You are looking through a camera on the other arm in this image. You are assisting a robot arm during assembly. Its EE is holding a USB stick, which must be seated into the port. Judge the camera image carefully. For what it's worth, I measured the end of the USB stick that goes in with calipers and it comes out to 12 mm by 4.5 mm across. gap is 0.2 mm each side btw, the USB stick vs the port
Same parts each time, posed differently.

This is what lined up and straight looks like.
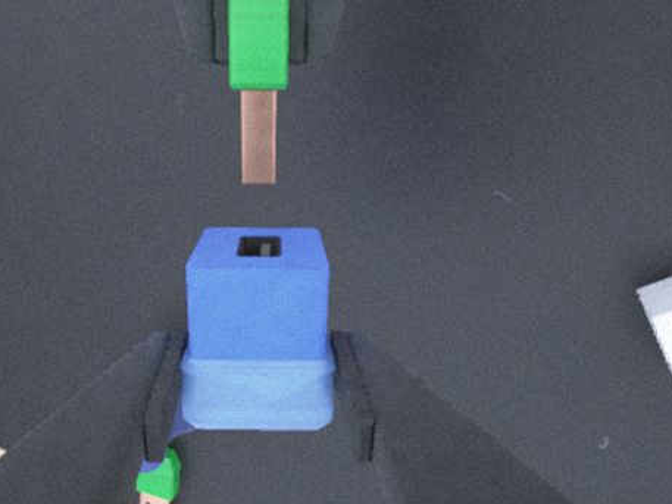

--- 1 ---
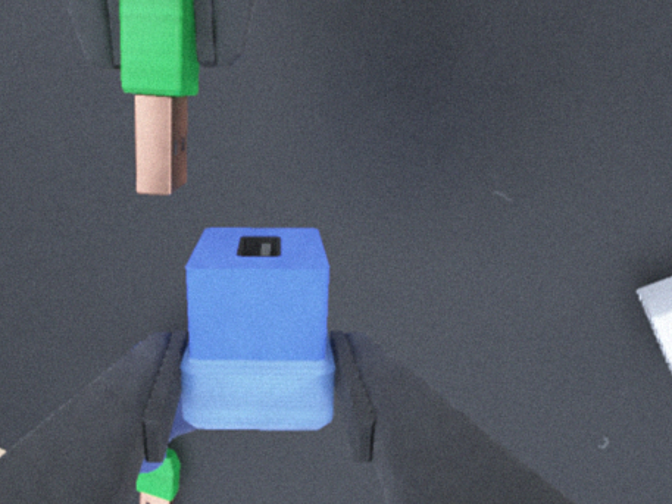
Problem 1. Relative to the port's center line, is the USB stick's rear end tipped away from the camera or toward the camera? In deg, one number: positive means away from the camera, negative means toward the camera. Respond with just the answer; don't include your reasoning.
-1

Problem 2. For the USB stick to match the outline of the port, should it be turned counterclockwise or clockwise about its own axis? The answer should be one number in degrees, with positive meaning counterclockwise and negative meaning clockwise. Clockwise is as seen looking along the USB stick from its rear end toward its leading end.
2

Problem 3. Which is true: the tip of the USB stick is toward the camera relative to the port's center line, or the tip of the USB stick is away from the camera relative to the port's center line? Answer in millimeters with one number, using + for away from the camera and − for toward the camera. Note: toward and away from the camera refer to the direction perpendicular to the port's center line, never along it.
-3.7
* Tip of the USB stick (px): [163, 188]
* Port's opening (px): [259, 245]

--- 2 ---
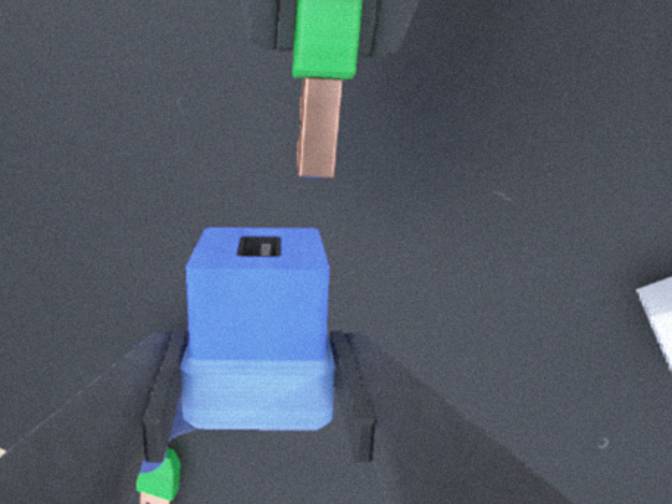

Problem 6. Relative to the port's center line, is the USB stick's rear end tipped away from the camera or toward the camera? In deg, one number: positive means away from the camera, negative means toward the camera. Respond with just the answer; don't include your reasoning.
0

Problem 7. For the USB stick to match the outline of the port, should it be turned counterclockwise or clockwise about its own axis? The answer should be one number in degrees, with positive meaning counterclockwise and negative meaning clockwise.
0

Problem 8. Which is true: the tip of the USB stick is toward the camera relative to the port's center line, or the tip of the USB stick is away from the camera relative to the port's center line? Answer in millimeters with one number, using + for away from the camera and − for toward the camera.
-3.1
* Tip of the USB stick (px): [313, 172]
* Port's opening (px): [259, 245]

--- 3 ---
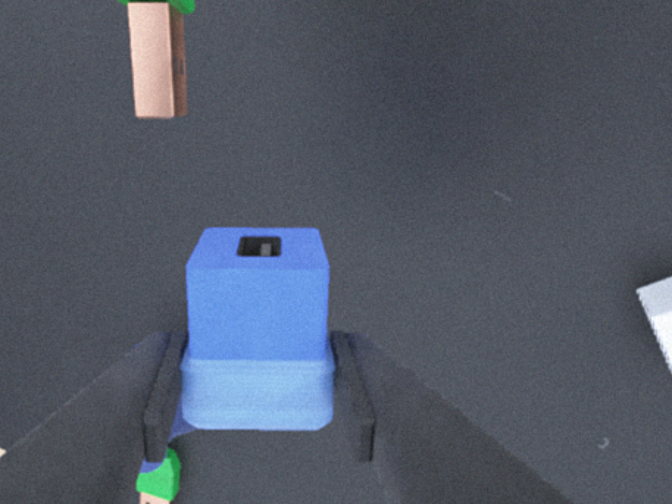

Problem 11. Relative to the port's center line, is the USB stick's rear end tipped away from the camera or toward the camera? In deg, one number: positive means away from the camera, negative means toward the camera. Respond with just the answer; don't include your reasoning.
0

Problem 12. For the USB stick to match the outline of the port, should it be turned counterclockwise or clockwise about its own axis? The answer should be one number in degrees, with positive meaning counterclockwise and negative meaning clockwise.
0

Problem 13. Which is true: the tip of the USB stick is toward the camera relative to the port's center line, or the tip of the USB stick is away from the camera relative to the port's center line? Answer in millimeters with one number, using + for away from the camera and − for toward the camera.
-8.5
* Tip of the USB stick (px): [163, 116]
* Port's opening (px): [259, 245]

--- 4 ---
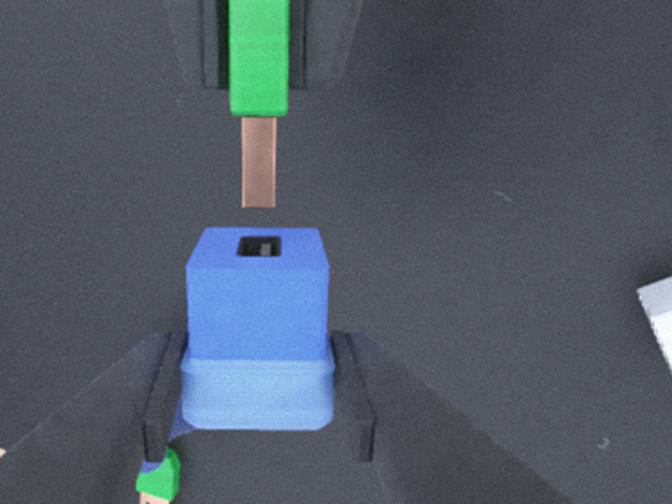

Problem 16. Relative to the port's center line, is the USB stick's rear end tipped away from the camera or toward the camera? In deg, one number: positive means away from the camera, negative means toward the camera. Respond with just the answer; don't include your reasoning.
0

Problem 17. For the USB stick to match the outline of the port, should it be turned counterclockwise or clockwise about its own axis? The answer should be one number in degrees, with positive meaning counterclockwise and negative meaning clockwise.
0

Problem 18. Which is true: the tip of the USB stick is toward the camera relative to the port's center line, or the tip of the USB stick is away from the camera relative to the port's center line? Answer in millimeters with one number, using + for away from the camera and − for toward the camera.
-0.1
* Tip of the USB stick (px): [259, 201]
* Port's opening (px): [259, 245]
